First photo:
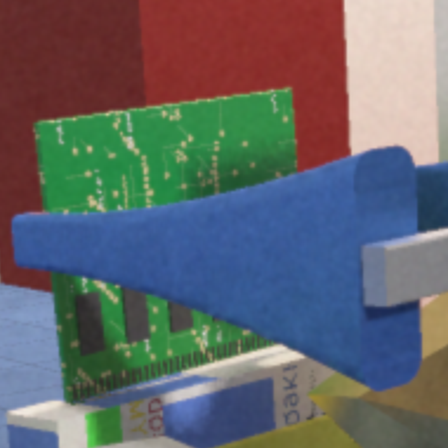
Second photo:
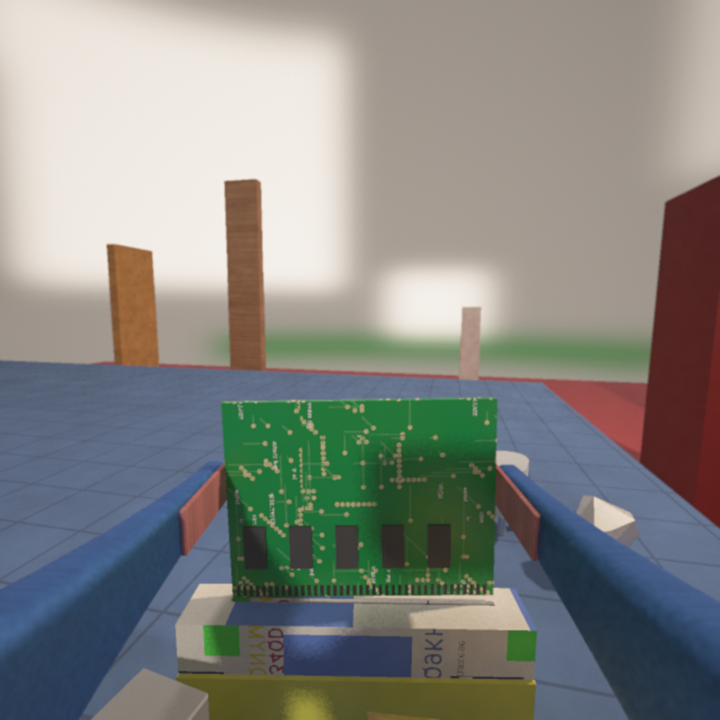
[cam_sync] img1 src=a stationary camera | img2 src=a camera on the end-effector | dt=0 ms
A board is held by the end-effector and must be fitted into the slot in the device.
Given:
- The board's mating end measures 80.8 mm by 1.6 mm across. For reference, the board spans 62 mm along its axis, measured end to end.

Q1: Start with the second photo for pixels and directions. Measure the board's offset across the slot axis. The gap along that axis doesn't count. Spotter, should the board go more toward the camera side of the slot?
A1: Yes
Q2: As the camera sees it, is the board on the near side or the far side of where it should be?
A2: the far side
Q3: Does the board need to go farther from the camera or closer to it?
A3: Closer to the camera, by 1.4 mm.
